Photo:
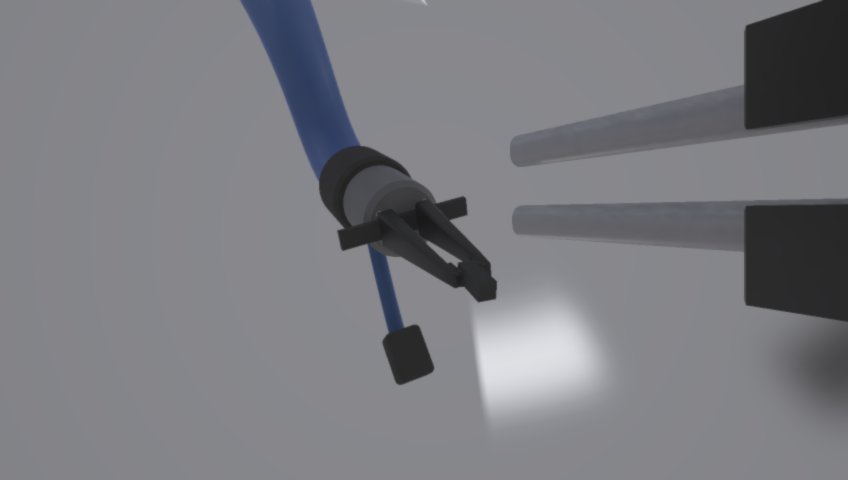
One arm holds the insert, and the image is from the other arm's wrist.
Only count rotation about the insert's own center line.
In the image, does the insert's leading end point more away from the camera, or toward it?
Toward
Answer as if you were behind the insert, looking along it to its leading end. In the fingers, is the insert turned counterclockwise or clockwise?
Counterclockwise
